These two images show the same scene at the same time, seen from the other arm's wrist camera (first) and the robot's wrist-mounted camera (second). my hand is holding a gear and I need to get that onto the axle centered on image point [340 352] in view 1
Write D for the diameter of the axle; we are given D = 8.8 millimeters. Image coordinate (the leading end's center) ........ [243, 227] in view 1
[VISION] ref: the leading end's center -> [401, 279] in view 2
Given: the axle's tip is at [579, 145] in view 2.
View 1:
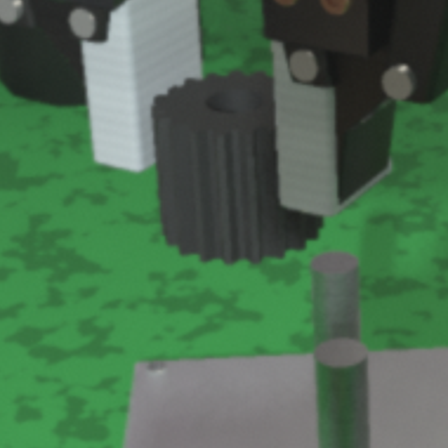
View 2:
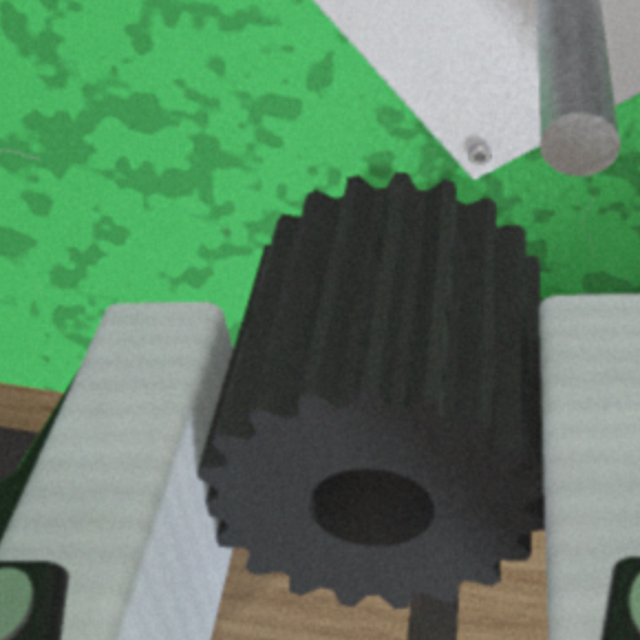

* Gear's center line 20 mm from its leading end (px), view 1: [236, 113]
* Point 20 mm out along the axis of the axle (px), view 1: [337, 243]
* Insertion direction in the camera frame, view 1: [0.02, 0.88, 0.47]
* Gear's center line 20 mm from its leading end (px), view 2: [375, 482]
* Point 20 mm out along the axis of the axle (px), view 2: [591, 286]
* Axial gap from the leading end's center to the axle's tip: 18.9 mm
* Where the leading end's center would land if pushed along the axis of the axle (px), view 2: [419, 148]
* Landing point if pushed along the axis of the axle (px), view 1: [249, 327]
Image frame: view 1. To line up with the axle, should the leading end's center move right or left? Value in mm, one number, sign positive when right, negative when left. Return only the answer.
14.8
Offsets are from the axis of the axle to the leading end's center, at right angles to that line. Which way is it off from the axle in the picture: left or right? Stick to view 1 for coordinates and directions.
Left
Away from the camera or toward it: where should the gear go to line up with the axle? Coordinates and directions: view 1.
Toward it
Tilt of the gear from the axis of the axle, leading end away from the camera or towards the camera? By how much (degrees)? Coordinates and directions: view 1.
0 deg
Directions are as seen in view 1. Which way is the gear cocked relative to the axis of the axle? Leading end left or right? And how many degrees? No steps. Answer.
0 deg
